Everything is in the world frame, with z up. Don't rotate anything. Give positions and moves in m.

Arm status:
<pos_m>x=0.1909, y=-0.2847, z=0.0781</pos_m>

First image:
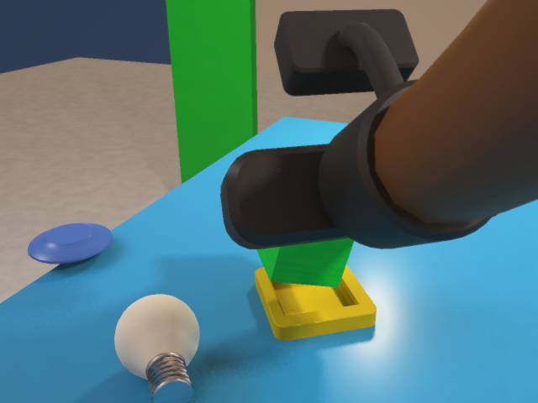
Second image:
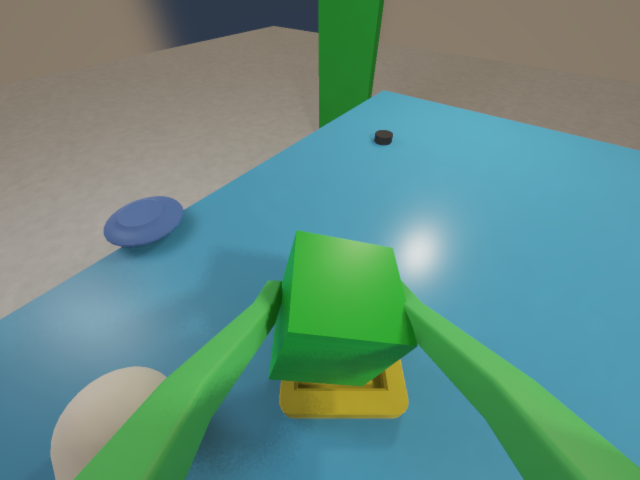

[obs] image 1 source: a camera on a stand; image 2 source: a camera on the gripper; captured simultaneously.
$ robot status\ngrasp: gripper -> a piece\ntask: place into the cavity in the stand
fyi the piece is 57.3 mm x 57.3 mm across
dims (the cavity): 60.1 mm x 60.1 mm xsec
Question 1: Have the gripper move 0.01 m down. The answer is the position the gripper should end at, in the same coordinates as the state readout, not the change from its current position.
x=0.1909, y=-0.2847, z=0.0681
